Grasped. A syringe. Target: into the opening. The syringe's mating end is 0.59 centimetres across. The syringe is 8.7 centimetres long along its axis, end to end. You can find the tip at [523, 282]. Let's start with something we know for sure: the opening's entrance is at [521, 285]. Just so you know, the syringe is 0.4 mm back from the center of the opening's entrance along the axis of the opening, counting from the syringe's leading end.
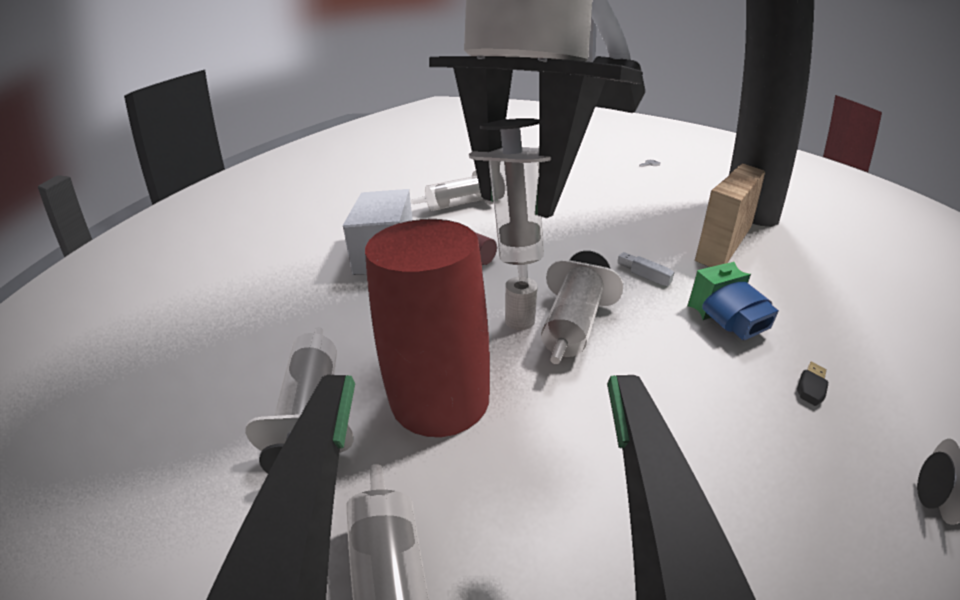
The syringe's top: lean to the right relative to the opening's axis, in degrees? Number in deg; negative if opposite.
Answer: -6
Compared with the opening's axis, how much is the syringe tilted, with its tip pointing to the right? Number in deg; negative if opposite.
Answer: 6
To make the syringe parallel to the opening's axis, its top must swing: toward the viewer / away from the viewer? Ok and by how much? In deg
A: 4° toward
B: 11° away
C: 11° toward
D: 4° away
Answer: A
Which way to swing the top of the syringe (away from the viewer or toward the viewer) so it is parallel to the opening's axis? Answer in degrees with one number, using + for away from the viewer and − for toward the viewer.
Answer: -4
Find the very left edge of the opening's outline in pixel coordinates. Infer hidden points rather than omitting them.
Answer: [513, 284]
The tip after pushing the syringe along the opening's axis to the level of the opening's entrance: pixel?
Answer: [523, 283]
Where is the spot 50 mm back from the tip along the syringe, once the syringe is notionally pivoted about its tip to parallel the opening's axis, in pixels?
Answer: [526, 197]
